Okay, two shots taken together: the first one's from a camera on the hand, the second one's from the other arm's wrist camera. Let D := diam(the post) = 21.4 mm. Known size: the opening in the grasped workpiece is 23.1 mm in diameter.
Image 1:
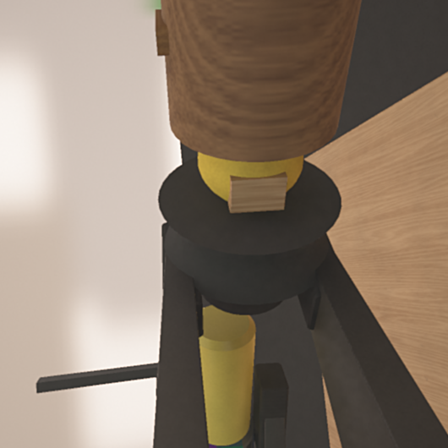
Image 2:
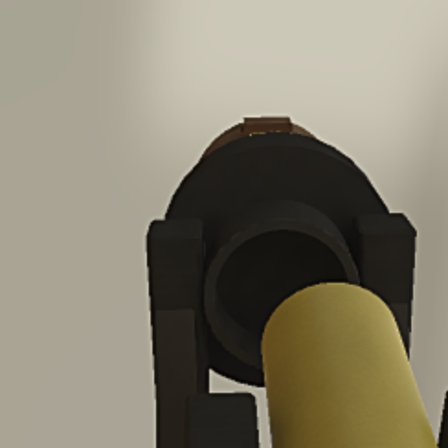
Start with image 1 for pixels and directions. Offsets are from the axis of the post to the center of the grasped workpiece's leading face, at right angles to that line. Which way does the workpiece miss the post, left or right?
right

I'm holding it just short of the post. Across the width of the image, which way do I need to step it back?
To the left.
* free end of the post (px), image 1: (221, 321)

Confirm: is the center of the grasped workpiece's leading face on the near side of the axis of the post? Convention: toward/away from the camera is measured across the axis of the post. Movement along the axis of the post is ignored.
no

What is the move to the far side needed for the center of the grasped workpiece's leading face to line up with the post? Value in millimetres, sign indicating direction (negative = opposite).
-0.7
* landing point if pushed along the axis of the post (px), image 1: (241, 321)
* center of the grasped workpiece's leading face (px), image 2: (281, 297)
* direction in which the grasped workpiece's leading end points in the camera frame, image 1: [0.04, 0.75, 0.66]
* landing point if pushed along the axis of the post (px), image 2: (288, 341)
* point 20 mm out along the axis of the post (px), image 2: (316, 284)
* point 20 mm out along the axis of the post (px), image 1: (222, 269)
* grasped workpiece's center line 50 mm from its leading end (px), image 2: (270, 229)
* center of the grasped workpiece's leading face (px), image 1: (243, 280)
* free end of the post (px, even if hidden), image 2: (328, 339)

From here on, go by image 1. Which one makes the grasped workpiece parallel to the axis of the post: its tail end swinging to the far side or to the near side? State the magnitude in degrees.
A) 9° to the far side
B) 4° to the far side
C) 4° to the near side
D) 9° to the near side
A

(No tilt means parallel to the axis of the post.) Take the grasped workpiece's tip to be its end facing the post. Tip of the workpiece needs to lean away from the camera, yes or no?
No
